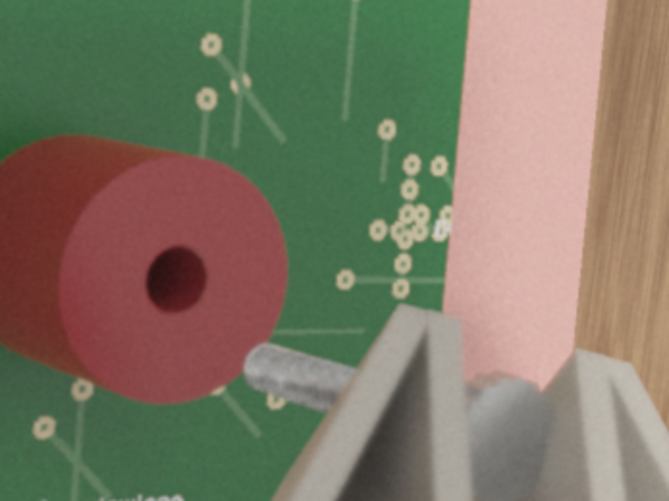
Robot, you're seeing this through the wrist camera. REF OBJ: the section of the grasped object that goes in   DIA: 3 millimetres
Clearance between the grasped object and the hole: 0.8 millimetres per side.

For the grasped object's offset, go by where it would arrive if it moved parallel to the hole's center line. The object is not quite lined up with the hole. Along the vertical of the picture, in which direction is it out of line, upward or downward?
Downward

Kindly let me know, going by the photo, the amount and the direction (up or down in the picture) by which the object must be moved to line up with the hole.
Up, 3.6 mm

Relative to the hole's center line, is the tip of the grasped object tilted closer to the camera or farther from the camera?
closer

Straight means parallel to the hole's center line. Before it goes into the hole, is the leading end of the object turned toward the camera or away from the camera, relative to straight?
toward
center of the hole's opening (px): [178, 280]
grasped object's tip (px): [263, 367]
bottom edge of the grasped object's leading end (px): [255, 390]
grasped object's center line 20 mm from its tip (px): [469, 430]
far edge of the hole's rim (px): [206, 289]
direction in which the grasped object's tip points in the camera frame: [-0.71, -0.13, 0.69]
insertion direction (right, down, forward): [-0.67, -0.13, 0.73]
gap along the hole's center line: 13.0 mm
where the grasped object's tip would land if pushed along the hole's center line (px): [161, 332]
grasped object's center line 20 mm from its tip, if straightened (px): [454, 431]
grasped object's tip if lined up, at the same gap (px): [280, 310]
